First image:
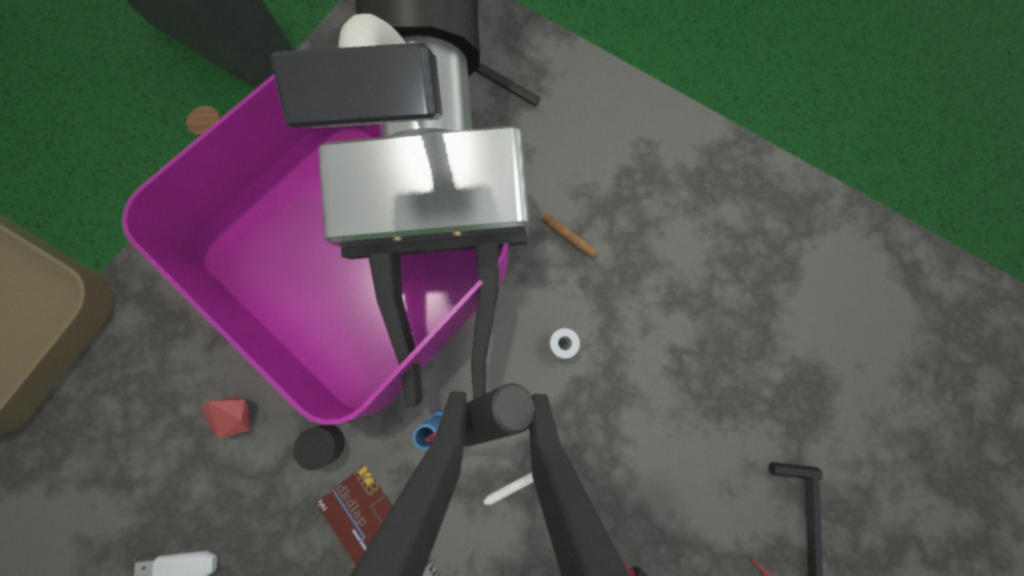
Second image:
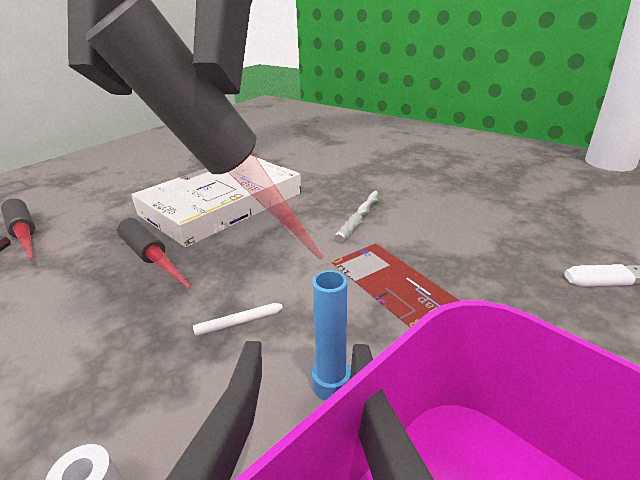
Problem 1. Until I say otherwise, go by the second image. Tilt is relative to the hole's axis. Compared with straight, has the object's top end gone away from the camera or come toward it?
Toward

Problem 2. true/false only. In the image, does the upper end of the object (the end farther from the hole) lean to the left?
true

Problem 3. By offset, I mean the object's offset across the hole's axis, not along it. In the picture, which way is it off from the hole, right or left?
left

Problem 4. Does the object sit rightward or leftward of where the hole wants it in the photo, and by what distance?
Leftward, 3.1 mm

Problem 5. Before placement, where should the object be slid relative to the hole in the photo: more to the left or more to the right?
It should be slid more to the right.
